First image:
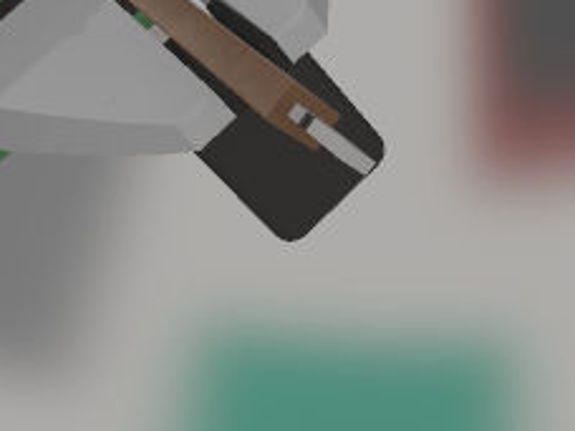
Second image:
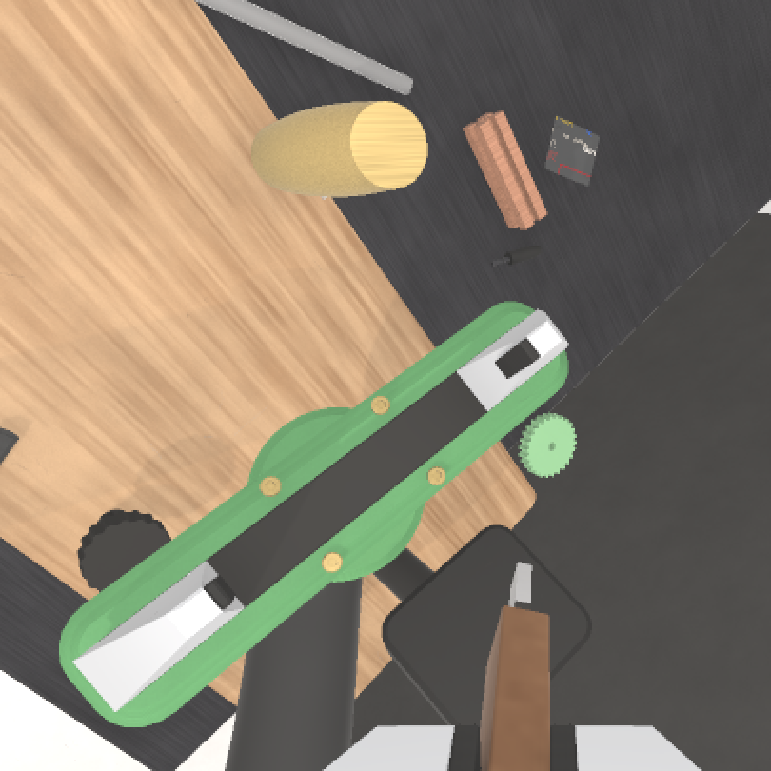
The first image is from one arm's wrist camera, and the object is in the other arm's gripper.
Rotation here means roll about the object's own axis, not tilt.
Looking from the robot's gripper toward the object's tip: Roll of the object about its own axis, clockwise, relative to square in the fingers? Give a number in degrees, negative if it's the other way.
14
